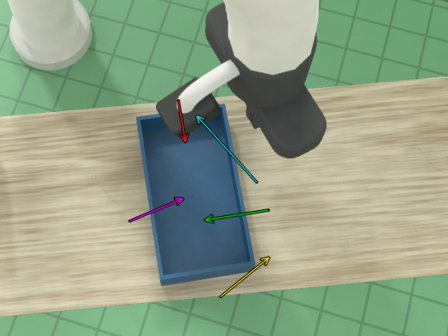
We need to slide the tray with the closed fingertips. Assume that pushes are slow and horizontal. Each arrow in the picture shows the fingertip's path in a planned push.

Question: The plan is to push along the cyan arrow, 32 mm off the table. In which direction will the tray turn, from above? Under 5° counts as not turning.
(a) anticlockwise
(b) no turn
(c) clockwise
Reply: a
